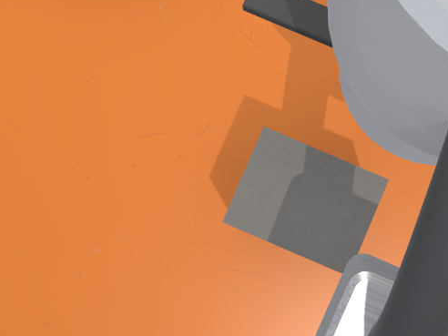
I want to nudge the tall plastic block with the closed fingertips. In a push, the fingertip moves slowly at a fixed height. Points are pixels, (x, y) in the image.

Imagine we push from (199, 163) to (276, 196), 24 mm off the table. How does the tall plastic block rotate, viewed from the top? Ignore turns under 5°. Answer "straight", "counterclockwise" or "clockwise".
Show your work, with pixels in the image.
In the image, it goes mostly right.
The center of mass is at (304, 206).
The push's line passes through the center of mass.
Pushing right, through the center of mass, slides it with almost no turn.
Answer: straight
